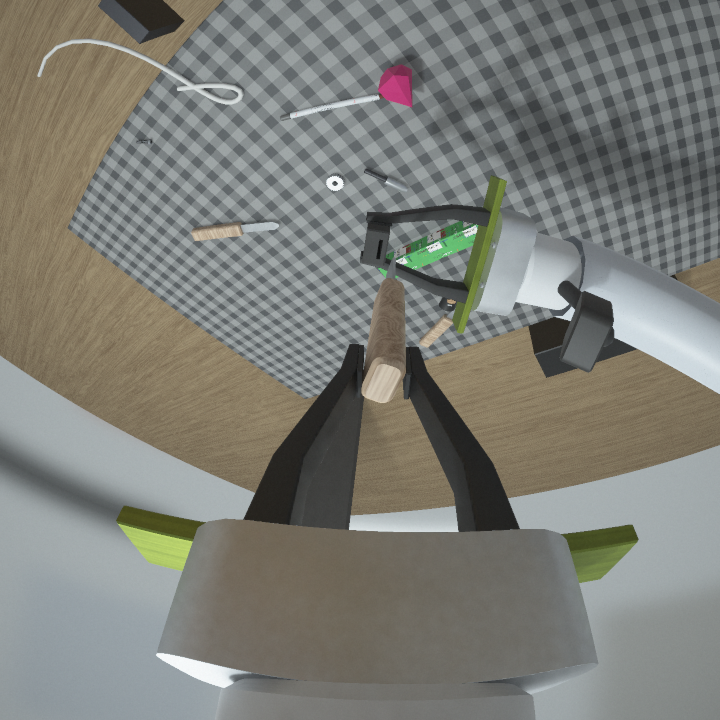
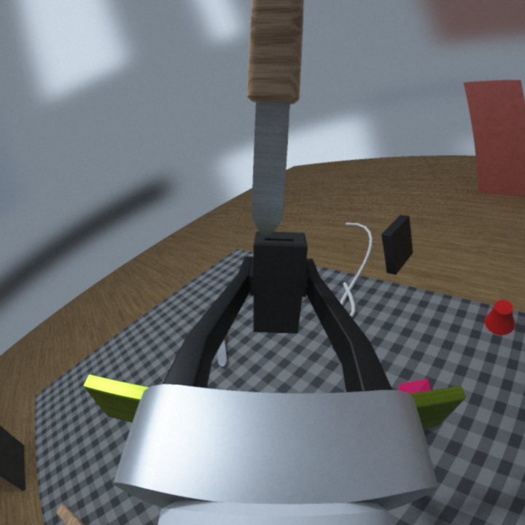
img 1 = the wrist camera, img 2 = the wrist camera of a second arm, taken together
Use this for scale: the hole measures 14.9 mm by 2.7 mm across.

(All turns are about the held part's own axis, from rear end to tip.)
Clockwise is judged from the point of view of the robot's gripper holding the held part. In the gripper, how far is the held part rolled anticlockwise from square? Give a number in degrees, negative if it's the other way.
-18
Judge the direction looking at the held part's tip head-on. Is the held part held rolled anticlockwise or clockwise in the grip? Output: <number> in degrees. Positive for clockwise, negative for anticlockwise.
-18
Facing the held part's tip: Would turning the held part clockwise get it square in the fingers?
yes
